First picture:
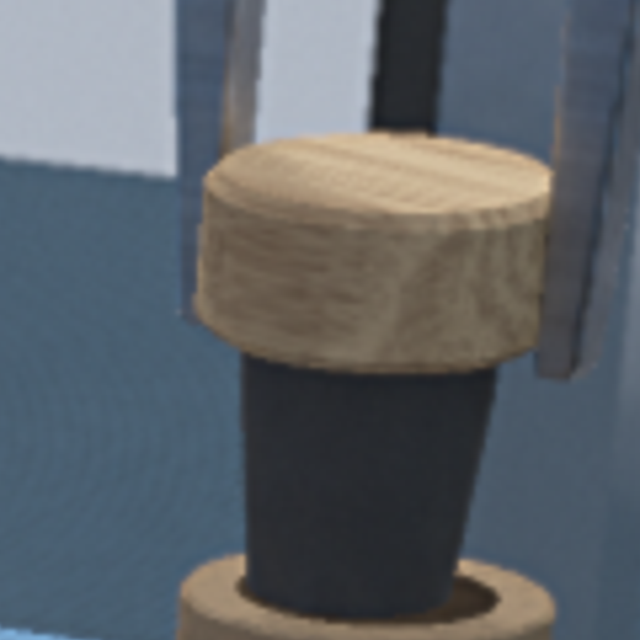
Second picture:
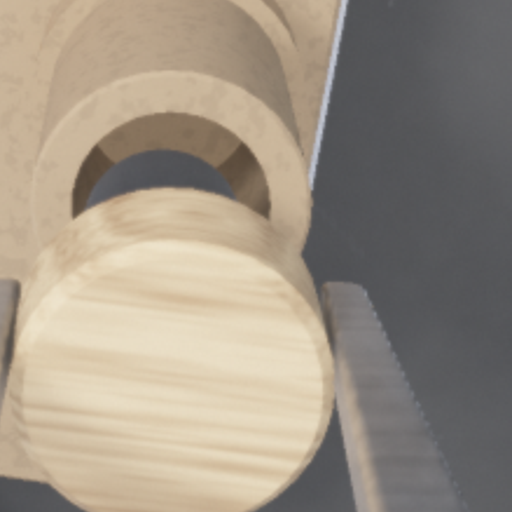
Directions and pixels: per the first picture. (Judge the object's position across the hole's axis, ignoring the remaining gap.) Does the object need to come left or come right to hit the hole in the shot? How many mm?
Right, 1.3 mm
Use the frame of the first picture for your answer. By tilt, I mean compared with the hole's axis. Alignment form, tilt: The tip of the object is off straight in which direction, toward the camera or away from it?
The tip is off straight by 2° away from the camera.
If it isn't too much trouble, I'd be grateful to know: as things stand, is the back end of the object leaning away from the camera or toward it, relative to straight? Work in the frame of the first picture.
Toward
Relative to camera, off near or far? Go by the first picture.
Near
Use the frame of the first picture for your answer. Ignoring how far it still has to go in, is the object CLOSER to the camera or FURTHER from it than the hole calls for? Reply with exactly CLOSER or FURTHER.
CLOSER
